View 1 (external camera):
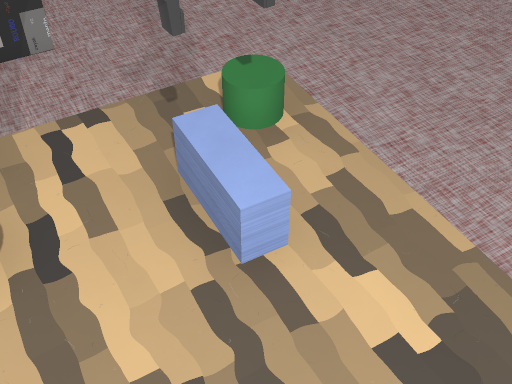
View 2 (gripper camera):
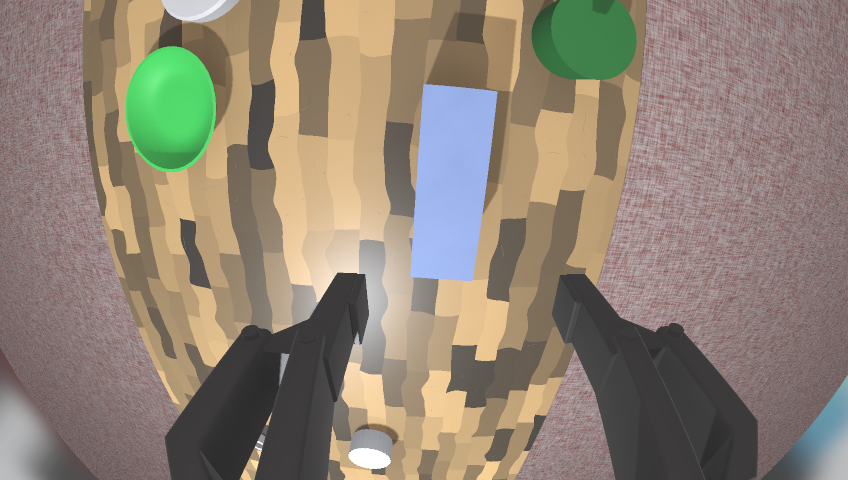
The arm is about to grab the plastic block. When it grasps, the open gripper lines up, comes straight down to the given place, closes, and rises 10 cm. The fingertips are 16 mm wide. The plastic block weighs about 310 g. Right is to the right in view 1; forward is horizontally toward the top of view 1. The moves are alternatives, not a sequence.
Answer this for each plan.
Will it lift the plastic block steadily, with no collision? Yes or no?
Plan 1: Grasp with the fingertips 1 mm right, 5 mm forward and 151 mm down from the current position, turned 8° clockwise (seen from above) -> Yes
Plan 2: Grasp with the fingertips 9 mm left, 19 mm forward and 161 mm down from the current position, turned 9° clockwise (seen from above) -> Yes
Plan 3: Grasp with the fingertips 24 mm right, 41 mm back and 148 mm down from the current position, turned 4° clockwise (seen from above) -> Yes
